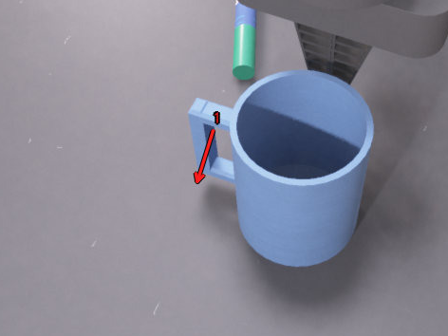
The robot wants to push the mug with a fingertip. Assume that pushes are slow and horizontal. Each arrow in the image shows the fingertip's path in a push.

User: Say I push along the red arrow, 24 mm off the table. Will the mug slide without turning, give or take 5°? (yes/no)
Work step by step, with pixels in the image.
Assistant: The push goes from [213, 130] to [197, 181].
In the image, it goes mostly down.
The center of mass is at [289, 175]. Projected to the push's height, it's at [288, 190].
The push's line passes left of the center of mass.
Pushing down, left of the center of mass, turns it counterclockwise.
Answer: no
